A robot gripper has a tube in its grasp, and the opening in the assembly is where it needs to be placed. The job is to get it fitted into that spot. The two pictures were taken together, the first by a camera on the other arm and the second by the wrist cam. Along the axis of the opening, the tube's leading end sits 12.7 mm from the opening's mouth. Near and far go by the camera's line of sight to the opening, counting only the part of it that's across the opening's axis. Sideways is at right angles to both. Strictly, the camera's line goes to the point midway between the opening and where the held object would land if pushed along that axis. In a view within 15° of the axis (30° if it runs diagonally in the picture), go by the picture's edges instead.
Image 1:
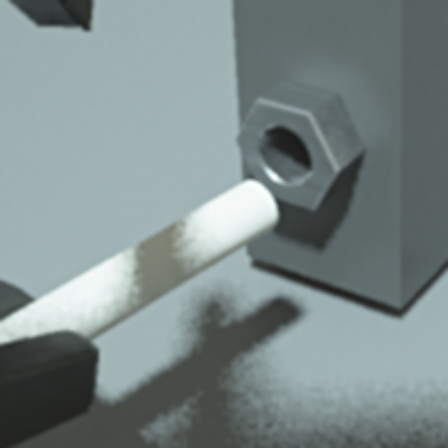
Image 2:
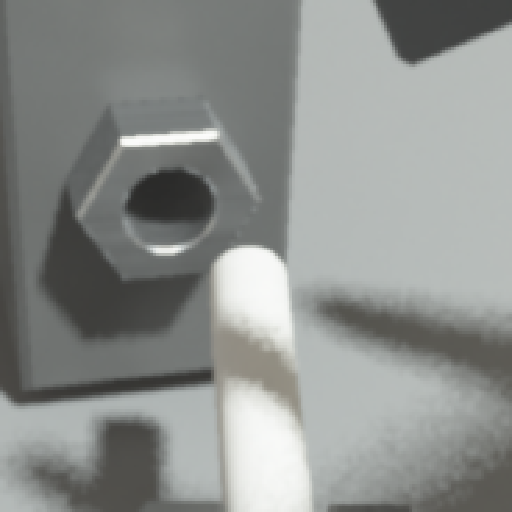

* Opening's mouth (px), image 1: (284, 155)
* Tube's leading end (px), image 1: (258, 205)
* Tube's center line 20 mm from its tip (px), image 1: (137, 277)
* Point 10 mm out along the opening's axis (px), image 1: (241, 186)
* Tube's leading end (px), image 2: (247, 279)
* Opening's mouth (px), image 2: (170, 210)
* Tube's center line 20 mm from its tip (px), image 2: (259, 421)
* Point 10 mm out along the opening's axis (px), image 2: (190, 266)
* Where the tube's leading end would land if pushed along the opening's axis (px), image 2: (218, 207)
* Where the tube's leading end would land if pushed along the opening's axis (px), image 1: (312, 164)
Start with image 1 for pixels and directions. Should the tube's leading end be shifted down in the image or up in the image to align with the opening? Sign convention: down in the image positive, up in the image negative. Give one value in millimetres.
-3
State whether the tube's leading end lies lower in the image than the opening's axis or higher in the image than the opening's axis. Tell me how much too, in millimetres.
3 mm lower
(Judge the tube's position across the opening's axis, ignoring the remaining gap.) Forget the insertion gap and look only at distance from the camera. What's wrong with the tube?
Too close to the camera.
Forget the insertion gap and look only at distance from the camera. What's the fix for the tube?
Move it away from the camera.
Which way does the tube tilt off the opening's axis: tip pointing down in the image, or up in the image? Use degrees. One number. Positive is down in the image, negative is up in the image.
5
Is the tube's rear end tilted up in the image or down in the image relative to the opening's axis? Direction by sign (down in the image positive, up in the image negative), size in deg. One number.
-5
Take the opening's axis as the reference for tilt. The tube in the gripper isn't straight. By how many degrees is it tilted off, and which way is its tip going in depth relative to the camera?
9°, tip toward the camera
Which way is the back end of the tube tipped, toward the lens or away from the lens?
Away from the lens
